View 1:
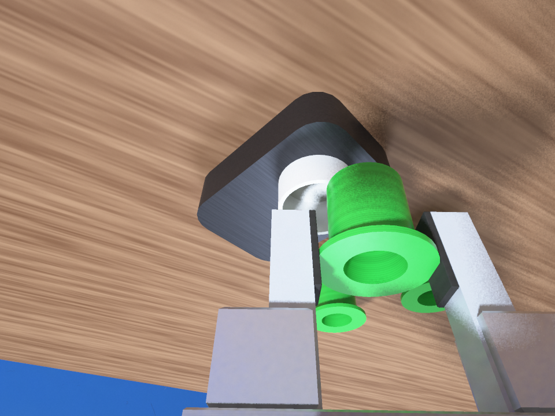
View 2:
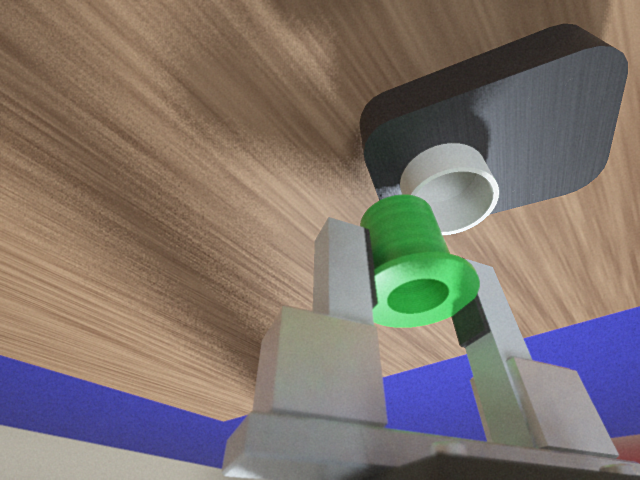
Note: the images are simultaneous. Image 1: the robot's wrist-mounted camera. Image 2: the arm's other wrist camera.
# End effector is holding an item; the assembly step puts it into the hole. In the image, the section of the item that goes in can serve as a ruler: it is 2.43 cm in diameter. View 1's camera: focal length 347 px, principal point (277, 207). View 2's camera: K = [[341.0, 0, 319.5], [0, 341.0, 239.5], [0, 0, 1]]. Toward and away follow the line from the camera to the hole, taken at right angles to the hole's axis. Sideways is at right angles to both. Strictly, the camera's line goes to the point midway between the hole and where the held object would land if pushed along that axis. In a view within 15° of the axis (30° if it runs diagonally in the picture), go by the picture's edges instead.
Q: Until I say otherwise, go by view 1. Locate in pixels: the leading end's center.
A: (363, 190)
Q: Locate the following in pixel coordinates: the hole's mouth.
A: (318, 209)
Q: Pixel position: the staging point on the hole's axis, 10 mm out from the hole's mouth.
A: (320, 231)
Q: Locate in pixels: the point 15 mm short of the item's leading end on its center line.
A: (369, 226)
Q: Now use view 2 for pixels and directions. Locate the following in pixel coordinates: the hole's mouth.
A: (451, 204)
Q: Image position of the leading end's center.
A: (396, 223)
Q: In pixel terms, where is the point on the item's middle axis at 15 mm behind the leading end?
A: (406, 257)
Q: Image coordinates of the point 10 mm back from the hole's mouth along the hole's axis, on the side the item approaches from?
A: (459, 226)
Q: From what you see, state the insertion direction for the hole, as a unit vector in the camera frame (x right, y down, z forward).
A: [0.01, -0.73, 0.68]
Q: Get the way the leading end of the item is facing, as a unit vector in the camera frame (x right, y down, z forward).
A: [-0.05, -0.72, 0.69]
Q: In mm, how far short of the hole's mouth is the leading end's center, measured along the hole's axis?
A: 2.4 mm
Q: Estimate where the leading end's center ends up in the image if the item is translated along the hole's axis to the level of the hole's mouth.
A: (395, 218)
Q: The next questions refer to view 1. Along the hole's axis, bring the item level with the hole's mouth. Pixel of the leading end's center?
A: (362, 185)
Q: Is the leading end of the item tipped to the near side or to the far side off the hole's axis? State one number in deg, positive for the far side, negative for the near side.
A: -1
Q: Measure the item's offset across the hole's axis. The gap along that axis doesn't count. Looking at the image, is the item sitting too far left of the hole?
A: No
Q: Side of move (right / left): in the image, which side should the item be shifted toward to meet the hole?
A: Left
